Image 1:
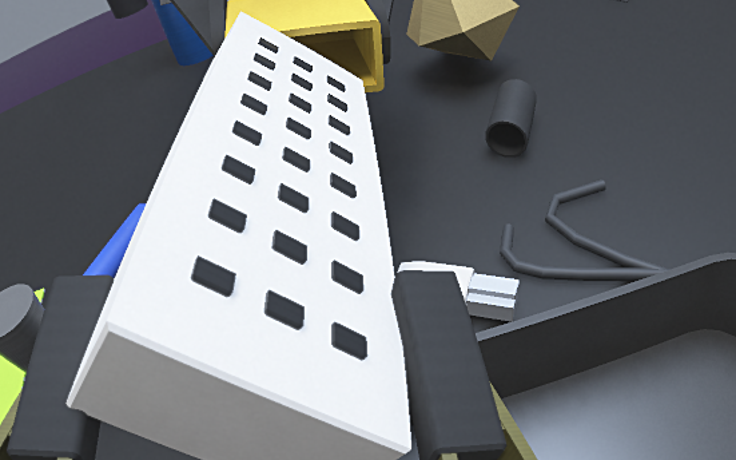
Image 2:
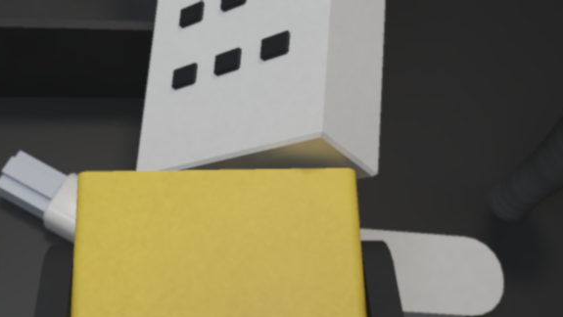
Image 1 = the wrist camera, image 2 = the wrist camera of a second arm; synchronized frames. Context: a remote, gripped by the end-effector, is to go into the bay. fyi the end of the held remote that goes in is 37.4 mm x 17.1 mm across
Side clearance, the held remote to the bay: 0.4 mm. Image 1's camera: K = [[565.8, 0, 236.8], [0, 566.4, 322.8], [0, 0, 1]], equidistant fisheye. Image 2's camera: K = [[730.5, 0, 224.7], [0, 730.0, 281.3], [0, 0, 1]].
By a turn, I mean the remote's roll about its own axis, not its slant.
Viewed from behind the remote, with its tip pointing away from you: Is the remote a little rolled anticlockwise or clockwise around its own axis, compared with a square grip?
Clockwise

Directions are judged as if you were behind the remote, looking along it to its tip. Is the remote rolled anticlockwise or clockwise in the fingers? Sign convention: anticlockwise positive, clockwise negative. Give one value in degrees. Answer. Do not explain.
-30

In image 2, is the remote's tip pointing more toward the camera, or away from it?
Toward

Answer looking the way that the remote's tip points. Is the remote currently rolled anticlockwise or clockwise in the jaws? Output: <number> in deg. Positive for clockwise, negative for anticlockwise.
30
